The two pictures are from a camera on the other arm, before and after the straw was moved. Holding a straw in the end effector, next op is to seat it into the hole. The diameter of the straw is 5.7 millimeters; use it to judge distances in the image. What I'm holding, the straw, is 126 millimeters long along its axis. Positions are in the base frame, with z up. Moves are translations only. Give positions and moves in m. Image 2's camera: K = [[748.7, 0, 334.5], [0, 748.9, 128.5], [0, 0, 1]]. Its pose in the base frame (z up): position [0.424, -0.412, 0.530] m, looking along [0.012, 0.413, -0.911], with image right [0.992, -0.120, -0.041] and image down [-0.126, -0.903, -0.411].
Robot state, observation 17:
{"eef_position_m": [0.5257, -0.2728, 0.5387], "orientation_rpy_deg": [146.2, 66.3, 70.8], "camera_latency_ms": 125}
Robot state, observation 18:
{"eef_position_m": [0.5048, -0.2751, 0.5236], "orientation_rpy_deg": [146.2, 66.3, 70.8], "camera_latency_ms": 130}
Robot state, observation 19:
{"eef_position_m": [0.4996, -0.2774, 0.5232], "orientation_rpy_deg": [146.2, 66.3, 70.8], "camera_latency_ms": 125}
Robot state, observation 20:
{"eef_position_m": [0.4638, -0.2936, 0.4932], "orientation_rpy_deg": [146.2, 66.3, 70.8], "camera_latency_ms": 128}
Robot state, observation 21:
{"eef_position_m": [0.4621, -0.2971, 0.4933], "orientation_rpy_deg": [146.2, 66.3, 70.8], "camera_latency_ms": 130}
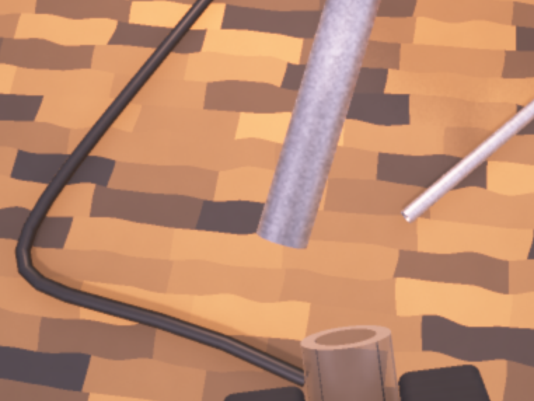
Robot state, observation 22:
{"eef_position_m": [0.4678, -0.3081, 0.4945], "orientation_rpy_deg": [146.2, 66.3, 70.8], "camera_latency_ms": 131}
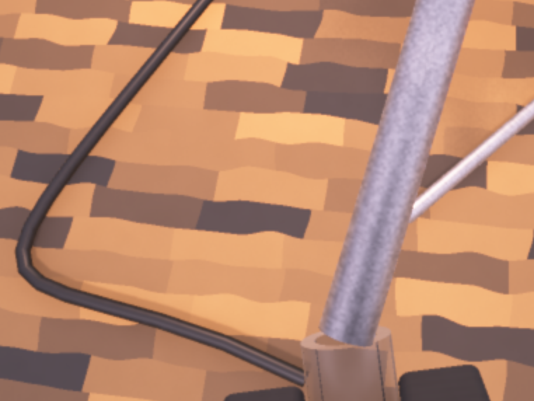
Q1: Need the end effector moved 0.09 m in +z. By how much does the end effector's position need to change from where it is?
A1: [0.0000, 0.0000, 0.0900]

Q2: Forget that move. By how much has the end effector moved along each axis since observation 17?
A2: [-0.0579, -0.0353, -0.0442]
